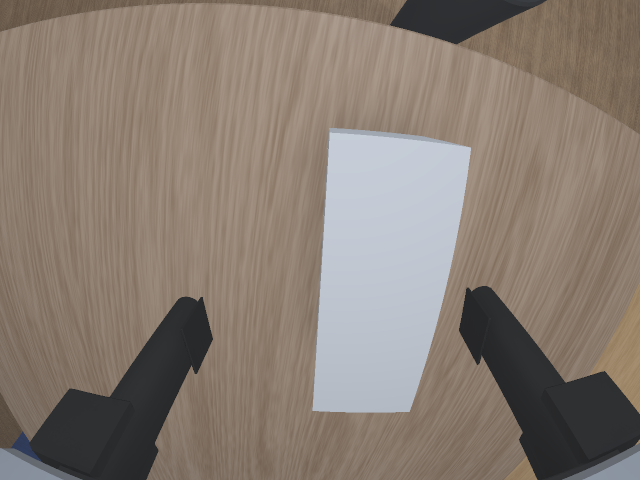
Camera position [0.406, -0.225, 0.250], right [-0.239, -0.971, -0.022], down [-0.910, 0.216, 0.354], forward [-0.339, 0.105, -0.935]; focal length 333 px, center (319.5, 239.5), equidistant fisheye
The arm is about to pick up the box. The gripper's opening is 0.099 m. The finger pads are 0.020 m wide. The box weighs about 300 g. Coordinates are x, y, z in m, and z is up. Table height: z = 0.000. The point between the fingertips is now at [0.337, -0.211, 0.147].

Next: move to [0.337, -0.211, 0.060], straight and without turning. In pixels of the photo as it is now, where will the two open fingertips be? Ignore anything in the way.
[252, 239] and [412, 233]

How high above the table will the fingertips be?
0.060 m

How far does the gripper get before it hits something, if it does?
About 0.056 m

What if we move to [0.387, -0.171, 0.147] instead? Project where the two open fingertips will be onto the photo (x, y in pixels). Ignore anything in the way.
[83, 225] and [333, 209]

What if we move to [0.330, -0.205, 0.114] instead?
[222, 296] and [427, 290]
